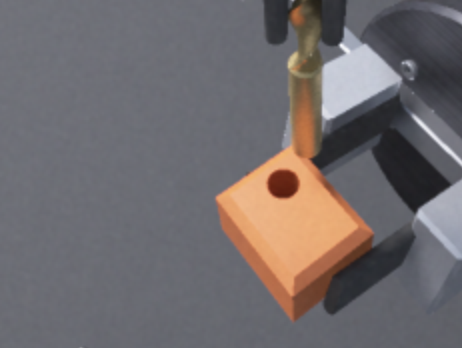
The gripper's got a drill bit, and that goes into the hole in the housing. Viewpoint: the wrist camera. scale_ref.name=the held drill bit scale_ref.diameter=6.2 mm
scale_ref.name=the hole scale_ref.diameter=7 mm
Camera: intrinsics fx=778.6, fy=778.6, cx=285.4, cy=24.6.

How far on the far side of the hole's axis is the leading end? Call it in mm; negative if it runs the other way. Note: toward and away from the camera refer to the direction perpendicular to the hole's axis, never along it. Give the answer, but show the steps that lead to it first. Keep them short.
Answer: Leading end at [306, 146], hole at [283, 183]
Gap along the axis ≈ 7.3 mm
Pushed straight in, it lands at [306, 163]
Its miss has a component of 20.1 px to the far side
Scale that way ≈ 4.29 px/mm
Offset = 20.1 / 4.29 = 4.7 mm
Answer: 4.7

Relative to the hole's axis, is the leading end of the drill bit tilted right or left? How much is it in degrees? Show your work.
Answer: Leading end at [306, 146]
30 mm back along its center line: [305, 62]
If it were straight, that would be at [305, 62]
The difference has a component of 0.0 px left
At about 5.7 px/mm, that's 0.0 / 5.7 = 0.0 mm
Its rear end leans asin(0.0 / 30) = 0° that way
Answer: 0°

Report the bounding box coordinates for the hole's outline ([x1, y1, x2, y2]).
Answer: [266, 168, 299, 199]

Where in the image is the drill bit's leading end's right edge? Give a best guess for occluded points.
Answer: [318, 145]

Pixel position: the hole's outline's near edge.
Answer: [283, 199]

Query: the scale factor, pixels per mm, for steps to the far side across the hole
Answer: 4.4
